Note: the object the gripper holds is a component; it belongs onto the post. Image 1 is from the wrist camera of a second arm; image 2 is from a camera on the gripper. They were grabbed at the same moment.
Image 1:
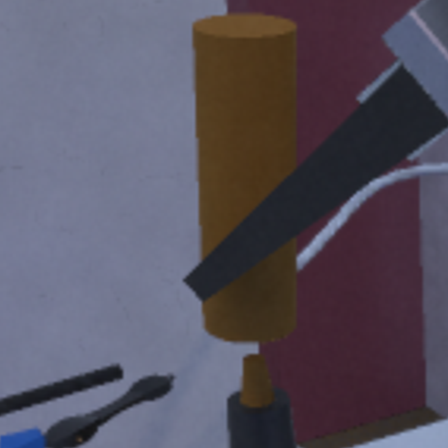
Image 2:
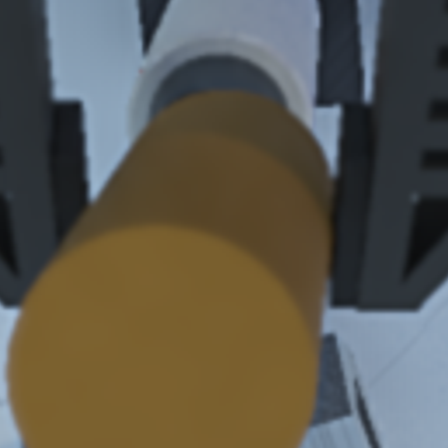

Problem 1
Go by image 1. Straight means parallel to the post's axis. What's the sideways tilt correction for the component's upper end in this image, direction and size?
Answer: Left, 4°
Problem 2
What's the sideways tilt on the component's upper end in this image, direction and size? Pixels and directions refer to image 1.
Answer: Right, 4°
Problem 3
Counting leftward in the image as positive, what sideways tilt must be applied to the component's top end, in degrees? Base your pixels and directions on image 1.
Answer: 4°
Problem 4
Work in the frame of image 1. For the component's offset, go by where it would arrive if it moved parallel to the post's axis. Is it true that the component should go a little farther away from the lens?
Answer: Yes
